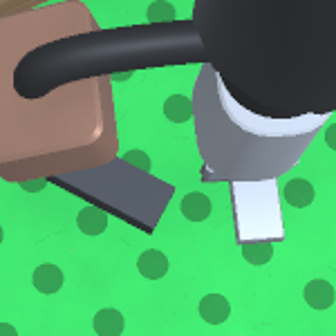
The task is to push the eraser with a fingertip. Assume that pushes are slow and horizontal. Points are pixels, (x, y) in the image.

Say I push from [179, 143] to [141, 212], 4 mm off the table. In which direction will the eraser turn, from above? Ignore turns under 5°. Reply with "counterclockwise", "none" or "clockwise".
clockwise
